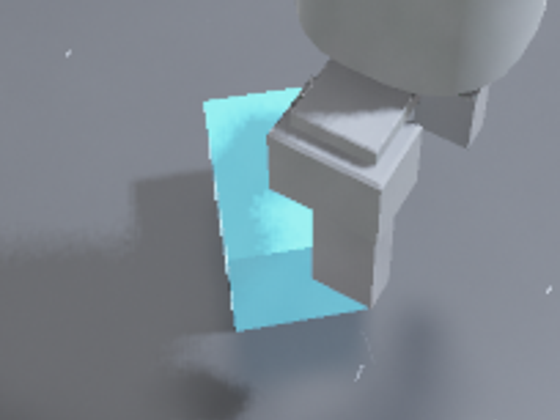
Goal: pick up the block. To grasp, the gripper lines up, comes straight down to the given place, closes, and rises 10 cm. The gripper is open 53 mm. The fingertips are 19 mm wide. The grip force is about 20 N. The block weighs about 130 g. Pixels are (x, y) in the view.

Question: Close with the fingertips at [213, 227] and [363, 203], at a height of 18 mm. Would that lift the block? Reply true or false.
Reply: true
